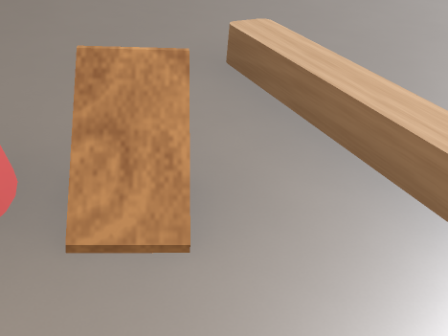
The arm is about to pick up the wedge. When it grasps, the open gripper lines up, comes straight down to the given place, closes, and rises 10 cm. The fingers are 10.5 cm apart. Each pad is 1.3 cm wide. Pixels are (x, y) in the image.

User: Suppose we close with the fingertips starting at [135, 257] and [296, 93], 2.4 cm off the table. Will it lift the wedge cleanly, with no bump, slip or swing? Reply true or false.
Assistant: false
